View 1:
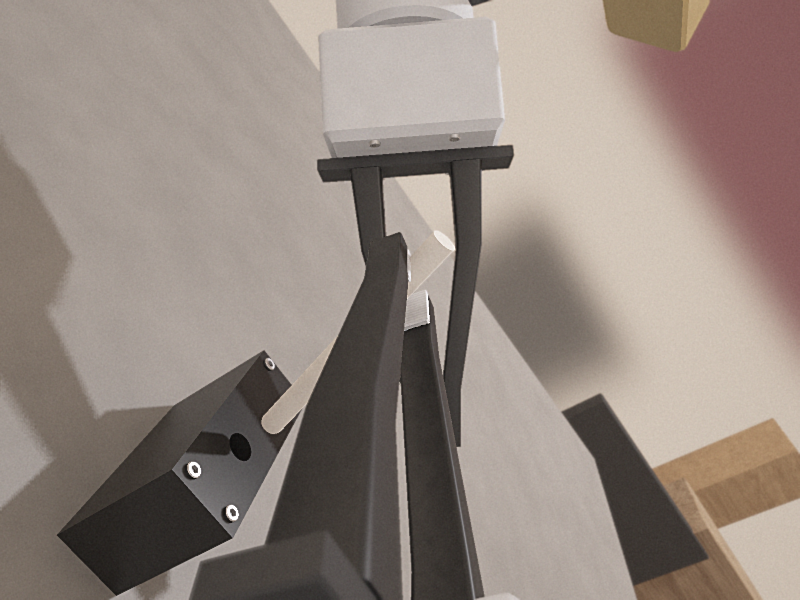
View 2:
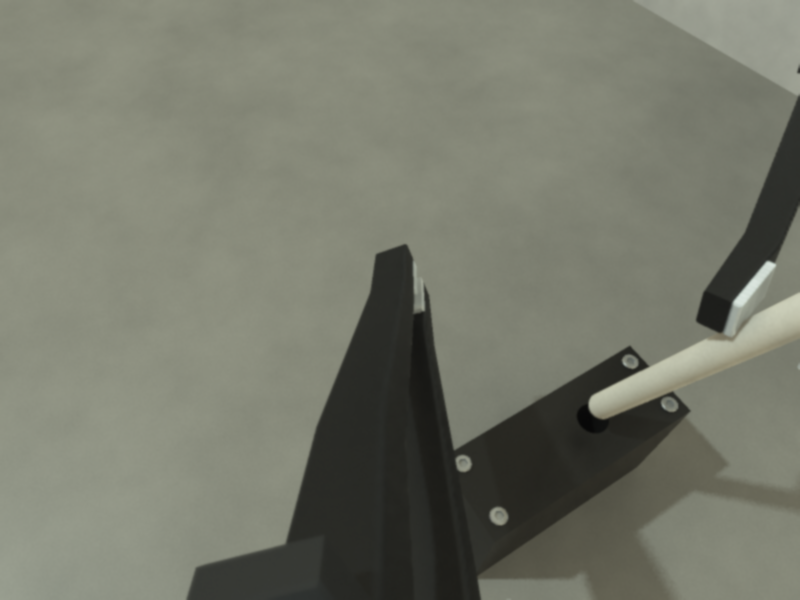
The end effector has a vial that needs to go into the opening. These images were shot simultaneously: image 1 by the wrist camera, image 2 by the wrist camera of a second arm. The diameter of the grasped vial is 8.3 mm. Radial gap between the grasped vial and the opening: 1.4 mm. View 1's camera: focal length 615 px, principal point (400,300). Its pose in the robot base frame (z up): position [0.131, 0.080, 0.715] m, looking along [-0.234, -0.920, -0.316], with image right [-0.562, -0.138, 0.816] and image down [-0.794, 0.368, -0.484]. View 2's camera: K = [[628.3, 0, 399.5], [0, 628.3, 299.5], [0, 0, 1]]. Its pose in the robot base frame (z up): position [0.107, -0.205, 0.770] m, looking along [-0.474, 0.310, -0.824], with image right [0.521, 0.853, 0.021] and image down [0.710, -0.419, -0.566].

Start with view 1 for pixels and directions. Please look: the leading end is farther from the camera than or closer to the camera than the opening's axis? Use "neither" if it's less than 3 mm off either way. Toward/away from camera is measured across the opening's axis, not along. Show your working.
View 1: leading end at (270,425), opening at (240,446)
View 2: leading end at (599,406), opening at (592,418)
Let g be the gap along the axis, d the offset away from view 1's camera, and s the offset downward in view 1
s ≈ -1.6 mm
In view 1 it looks 12.5 mm out along the axis: 0.79 g + 0.61 d = 12.5
In view 2 it looks 4.4 mm out along the axis: 0.49 g - 0.68 d + 0.55 s = 4.4
Solving: g = 14.0 mm, d = 2.3 mm
=> neither
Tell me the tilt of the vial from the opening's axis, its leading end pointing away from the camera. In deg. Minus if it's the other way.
9
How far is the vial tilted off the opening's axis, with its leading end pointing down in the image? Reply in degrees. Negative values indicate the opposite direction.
13
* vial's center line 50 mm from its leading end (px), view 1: (352,338)
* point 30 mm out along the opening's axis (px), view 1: (303,411)
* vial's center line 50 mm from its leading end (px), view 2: (699,361)
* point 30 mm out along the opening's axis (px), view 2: (619,377)
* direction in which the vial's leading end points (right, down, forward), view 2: [-0.21, 0.38, 0.90]
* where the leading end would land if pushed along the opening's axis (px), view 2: (587,424)
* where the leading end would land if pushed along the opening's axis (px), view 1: (242,440)
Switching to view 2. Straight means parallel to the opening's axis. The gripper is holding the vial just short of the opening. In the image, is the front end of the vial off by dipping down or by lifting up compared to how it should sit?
up
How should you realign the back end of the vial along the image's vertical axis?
Tilt it up
